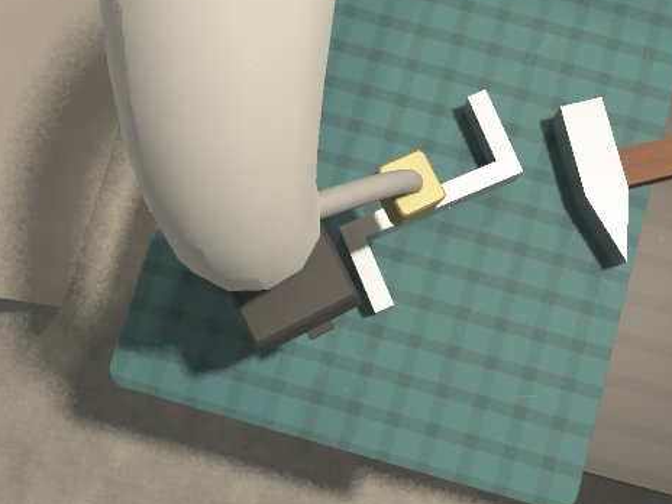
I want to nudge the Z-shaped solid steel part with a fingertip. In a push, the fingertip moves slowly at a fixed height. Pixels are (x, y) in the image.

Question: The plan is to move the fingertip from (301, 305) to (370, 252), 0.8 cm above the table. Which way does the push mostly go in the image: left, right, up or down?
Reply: right

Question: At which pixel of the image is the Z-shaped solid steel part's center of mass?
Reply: (430, 202)

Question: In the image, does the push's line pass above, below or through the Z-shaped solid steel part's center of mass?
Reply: Through it

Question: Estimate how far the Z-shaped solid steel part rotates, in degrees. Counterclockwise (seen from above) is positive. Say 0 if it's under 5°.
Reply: 0
